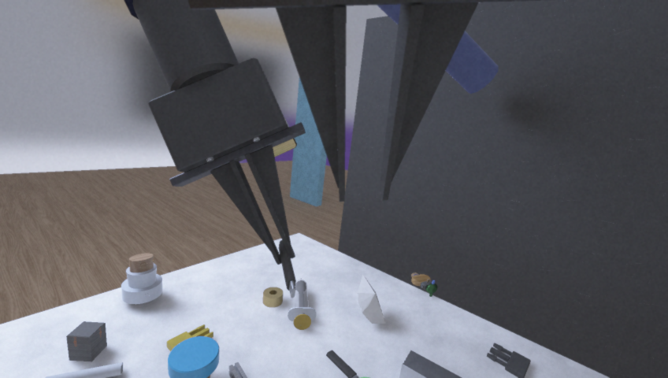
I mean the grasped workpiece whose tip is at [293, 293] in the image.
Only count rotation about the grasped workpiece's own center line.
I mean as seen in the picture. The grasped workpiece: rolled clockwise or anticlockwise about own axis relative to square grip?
Clockwise

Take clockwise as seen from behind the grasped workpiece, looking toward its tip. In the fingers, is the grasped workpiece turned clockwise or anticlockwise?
Anticlockwise

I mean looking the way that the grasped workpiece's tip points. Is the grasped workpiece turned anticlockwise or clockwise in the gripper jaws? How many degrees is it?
30 deg anticlockwise

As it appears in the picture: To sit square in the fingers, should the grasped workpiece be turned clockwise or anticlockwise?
Anticlockwise

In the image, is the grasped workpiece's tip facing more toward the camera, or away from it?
Toward
